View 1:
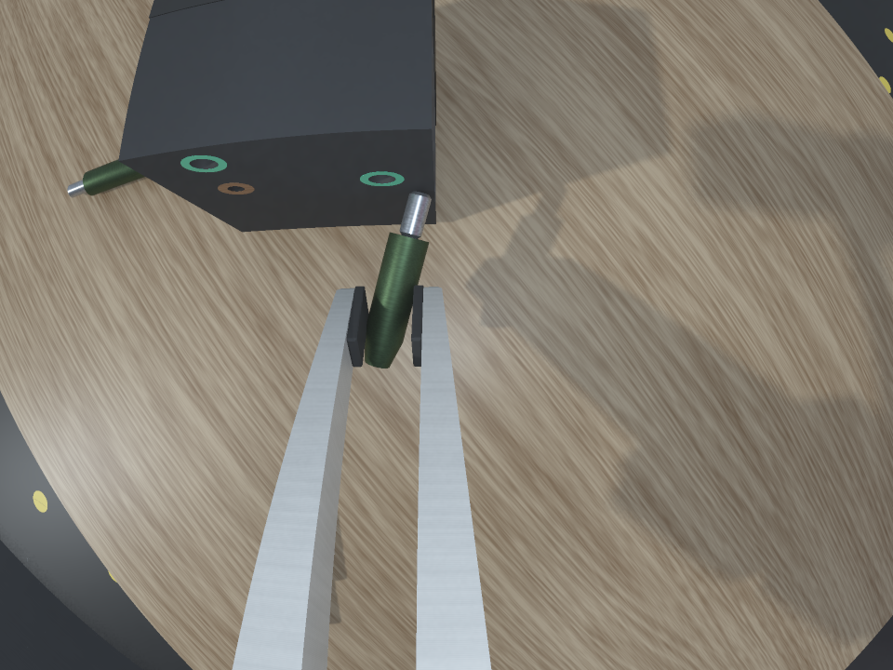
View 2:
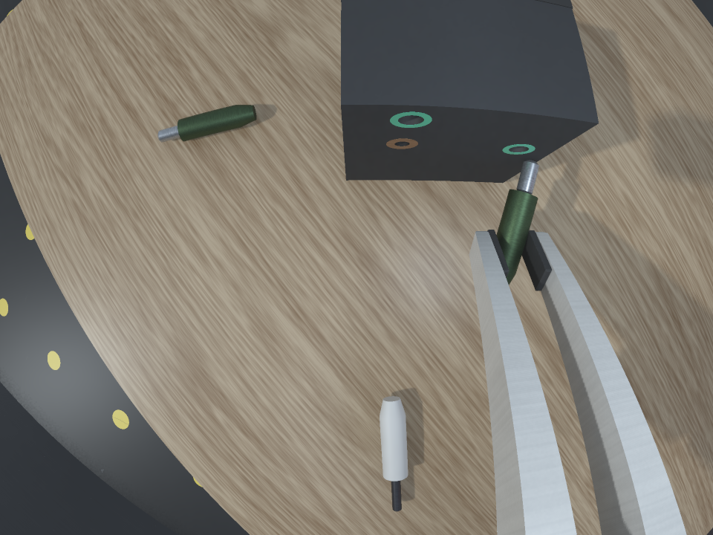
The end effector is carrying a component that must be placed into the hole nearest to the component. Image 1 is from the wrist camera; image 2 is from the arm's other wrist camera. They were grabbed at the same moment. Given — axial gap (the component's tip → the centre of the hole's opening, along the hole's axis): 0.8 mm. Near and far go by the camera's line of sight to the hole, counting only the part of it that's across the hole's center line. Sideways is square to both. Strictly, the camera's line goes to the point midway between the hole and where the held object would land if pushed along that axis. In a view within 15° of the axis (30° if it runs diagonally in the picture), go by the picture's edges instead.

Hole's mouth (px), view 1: (382, 179)
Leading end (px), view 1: (421, 193)
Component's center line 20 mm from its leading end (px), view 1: (400, 273)
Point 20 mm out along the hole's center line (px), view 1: (381, 266)
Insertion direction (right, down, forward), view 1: [-0.01, -1.00, 0.02]
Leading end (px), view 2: (532, 161)
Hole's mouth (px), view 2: (518, 149)
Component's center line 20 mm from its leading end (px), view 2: (516, 220)
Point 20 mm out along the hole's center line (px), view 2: (524, 215)
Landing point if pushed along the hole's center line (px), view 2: (531, 159)
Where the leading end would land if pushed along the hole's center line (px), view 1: (421, 190)
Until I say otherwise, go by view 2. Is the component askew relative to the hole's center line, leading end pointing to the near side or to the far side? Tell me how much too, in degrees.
4 deg to the near side
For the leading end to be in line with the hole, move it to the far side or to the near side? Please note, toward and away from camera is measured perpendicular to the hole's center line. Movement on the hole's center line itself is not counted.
Near side
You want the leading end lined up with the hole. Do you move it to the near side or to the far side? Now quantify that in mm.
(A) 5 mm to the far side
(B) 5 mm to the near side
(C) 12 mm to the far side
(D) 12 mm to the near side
D
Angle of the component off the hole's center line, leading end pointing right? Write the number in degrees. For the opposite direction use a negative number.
+19
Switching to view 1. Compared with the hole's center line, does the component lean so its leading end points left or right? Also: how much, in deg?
15 deg right
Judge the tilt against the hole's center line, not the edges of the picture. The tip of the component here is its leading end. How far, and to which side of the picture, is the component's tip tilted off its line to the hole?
15° to the right
